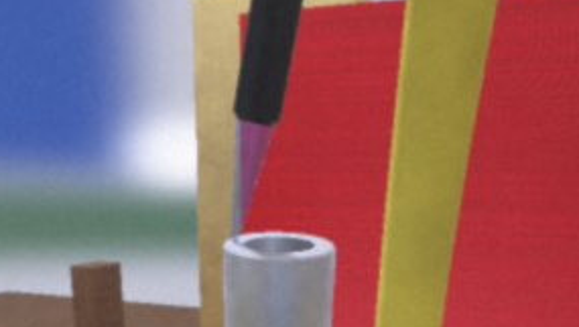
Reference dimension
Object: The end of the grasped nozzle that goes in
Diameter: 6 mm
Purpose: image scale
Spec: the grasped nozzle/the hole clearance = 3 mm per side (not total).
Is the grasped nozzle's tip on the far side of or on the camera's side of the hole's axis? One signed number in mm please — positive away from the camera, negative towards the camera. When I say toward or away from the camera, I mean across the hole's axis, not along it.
1.1

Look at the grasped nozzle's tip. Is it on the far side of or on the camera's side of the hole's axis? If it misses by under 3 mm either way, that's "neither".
neither

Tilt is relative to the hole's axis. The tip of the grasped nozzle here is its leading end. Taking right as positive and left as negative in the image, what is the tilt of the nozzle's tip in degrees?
-10°

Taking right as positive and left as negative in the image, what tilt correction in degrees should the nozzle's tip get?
10°

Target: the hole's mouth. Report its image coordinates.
(279, 244)

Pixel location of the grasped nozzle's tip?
(234, 240)

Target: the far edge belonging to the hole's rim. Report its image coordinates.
(278, 236)

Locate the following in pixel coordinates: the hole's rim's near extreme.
(280, 252)

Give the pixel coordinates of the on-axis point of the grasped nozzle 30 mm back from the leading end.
(269, 42)

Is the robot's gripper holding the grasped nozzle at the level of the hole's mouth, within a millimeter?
yes

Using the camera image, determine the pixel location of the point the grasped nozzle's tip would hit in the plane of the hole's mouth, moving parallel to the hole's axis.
(234, 241)

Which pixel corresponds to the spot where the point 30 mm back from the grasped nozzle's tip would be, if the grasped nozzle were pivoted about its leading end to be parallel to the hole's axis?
(233, 37)
